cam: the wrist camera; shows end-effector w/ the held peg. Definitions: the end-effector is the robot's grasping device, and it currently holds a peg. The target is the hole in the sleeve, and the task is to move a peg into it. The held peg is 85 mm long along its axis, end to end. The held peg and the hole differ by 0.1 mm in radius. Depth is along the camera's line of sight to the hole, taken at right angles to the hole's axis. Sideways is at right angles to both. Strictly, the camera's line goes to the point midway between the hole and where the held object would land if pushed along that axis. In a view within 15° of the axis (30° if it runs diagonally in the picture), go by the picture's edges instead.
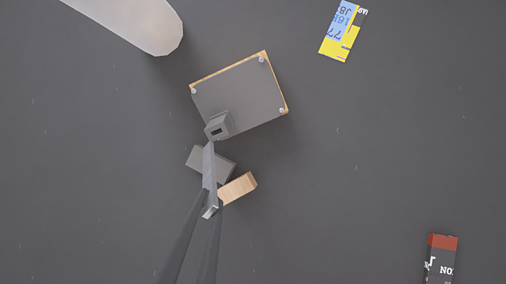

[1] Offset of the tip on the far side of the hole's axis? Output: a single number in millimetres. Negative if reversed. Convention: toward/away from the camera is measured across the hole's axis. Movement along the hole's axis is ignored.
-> 12.4
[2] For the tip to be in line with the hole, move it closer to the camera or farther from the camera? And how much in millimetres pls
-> Closer, 12.4 mm
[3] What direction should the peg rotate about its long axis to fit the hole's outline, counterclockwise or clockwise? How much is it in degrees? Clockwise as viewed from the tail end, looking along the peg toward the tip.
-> Clockwise, 25 degrees
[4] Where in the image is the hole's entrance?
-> (216, 132)
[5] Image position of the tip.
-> (208, 145)
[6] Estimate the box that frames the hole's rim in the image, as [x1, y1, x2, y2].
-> [210, 128, 222, 136]
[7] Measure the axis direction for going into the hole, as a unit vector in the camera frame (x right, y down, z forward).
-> [0.00, -0.34, 0.94]
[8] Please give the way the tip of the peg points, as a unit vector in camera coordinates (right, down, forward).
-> [-0.19, -0.41, 0.89]
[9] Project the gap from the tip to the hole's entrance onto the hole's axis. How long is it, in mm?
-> Can't tell exactly from this far: roughly 4 to 25 mm. A closer look would help.
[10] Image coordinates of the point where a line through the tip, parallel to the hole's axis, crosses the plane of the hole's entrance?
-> (209, 143)
